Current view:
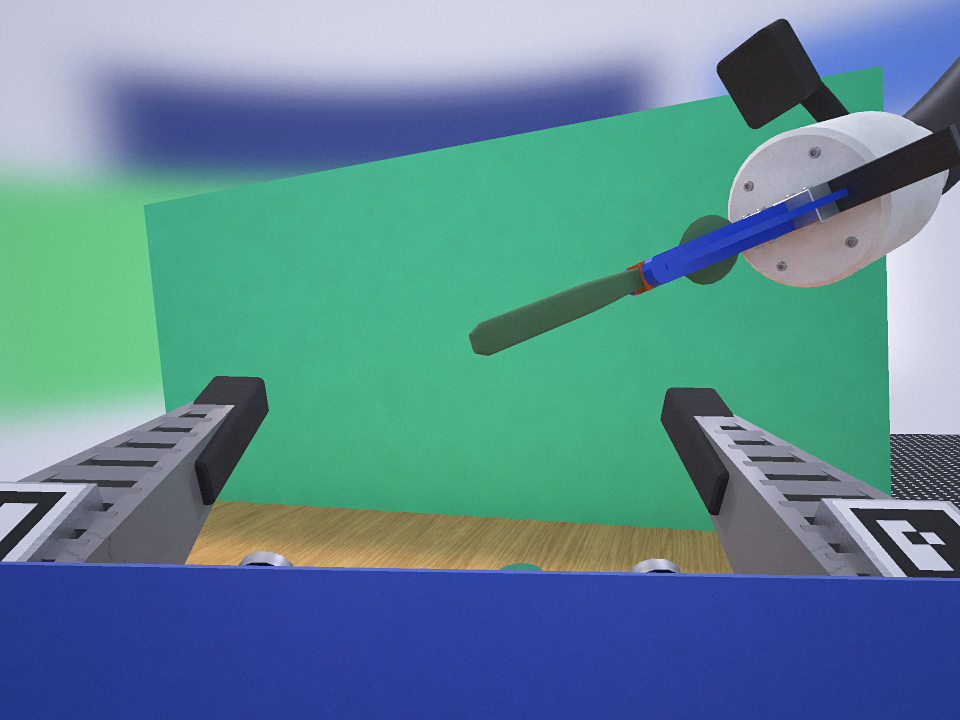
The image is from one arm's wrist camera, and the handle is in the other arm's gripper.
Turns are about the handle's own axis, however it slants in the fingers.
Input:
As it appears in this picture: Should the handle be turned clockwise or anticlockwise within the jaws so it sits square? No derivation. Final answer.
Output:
anticlockwise

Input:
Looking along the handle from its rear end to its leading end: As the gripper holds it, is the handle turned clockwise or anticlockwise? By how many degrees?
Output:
anticlockwise, 12.6°

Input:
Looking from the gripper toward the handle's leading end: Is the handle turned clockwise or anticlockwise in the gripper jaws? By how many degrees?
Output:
anticlockwise, 12.6°
